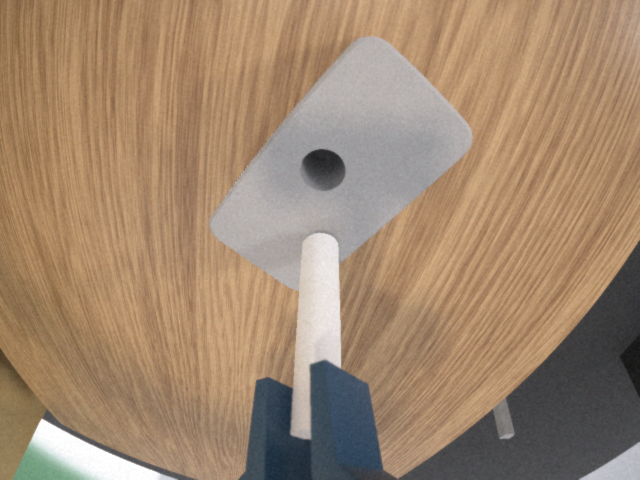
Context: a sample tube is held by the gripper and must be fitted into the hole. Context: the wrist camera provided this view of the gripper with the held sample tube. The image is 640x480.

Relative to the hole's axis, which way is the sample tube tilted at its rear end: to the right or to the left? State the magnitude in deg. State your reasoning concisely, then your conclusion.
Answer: Tip at [320, 244]
30 mm back along its center line: [319, 308]
If it were straight, that would be at [312, 297]
The difference has a component of 8.7 px to the right
At about 3.03 px/mm, that's 8.7 / 3.03 = 2.9 mm
Its rear end leans asin(2.9 / 30) = 6° that way, so its tip points to the left
=> 6° right
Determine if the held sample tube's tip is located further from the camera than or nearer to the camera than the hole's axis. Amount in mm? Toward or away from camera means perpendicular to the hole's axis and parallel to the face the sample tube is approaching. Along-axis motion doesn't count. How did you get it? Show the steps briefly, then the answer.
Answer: Tip at [320, 244], hole at [322, 170]
Gap along the axis ≈ 3.7 mm
Pushed straight in, it lands at [321, 239]
Its miss has a component of 67.9 px further from the camera
Scale that way ≈ 2.3 px/mm
Offset = 67.9 / 2.3 = 29.5 mm
=> 29.5 mm further
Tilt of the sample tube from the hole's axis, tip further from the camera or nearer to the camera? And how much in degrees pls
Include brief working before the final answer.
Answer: Tip at [320, 244]
30 mm back along its center line: [319, 308]
If it were straight, that would be at [312, 297]
The difference has a component of 10.8 px further from the camera
At about 2.12 px/mm, that's 10.8 / 2.12 = 5.1 mm
Its rear end leans asin(5.1 / 30) = 10° that way, so its tip points nearer to the camera
=> 10° nearer
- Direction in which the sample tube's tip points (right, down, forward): [0.02, -0.70, 0.71]
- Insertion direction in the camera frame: [0.09, -0.56, 0.82]
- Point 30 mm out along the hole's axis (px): [314, 211]
